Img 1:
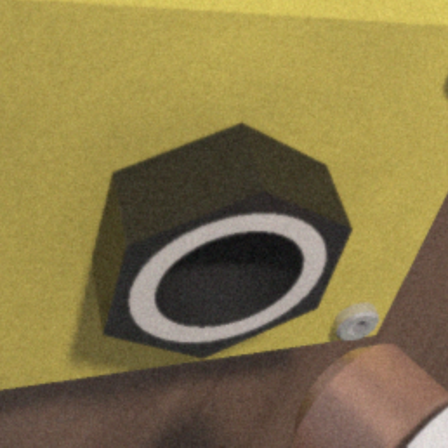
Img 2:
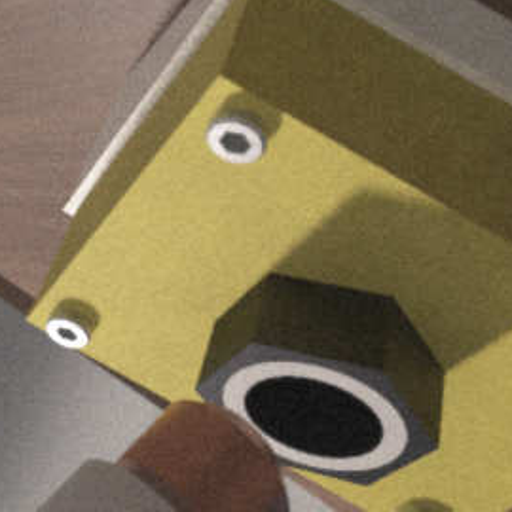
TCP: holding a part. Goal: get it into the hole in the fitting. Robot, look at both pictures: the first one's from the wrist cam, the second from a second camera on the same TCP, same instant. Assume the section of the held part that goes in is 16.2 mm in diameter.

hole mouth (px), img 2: [312, 418]
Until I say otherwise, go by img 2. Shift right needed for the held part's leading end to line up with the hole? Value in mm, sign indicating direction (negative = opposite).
7
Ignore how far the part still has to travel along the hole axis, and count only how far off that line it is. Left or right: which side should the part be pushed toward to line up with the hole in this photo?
right
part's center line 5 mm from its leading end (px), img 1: [364, 419]
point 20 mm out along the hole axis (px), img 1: [276, 444]
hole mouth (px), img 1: [231, 280]
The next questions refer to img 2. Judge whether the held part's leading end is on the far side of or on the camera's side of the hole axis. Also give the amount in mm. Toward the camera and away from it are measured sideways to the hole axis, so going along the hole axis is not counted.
10 mm to the camera's side
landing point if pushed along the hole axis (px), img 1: [305, 305]
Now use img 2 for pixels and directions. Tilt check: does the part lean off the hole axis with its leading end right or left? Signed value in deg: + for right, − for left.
24
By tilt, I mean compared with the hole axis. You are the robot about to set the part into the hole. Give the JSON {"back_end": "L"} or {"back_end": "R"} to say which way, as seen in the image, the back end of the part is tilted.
{"back_end": "L"}
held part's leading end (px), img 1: [334, 390]
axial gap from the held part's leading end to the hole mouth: 12 mm
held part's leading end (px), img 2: [239, 446]
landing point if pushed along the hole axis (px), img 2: [261, 354]
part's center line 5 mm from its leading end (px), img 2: [210, 479]
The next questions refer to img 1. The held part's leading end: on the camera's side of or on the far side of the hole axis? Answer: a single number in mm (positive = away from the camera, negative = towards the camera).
10
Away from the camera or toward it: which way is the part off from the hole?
away
